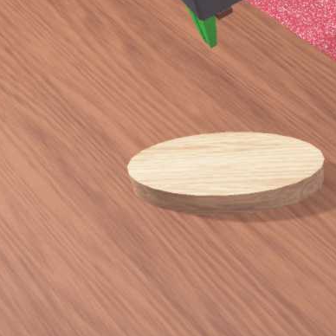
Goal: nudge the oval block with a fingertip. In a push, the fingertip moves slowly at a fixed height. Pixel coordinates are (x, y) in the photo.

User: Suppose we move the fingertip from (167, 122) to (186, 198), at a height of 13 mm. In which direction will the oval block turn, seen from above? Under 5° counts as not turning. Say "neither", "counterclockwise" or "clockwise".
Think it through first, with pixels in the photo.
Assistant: In the photo, it goes mostly down.
The center of mass is at (226, 172).
The push's line passes left of the center of mass.
Pushing down, left of the center of mass, turns it counterclockwise.
Answer: counterclockwise
